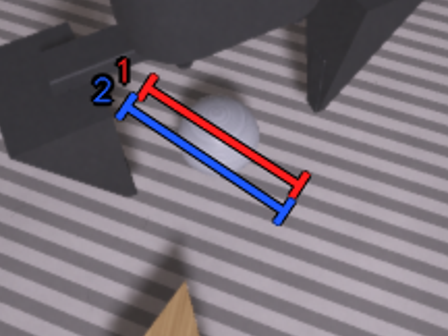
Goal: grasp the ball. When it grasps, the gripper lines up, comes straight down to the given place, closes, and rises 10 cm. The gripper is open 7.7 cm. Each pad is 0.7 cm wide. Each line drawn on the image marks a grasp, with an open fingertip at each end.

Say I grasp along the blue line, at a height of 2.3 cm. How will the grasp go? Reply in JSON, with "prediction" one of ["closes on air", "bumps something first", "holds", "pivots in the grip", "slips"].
{"prediction": "slips"}
